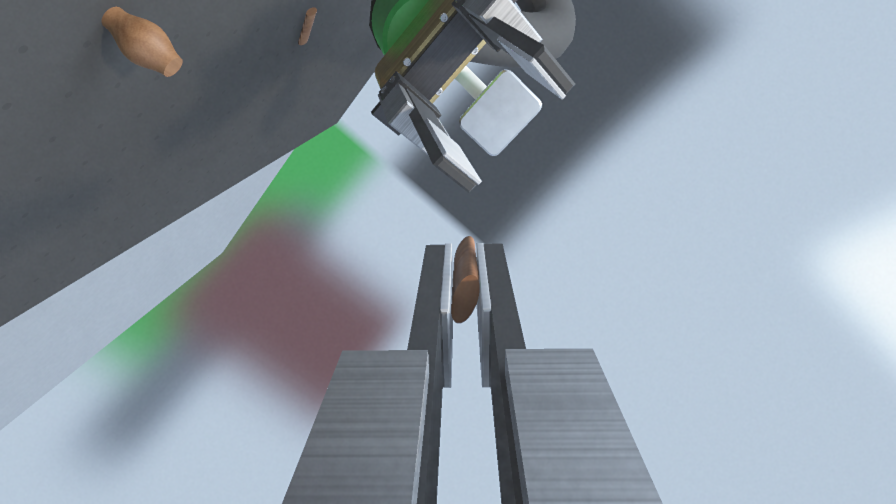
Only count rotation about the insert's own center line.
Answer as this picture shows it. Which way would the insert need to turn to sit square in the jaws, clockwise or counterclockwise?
Counterclockwise
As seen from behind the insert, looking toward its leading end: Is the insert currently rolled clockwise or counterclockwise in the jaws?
Clockwise
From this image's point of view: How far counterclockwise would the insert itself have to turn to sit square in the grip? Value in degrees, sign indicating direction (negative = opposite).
18
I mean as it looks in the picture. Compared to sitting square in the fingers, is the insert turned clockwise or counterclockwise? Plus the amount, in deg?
Clockwise, 18 degrees
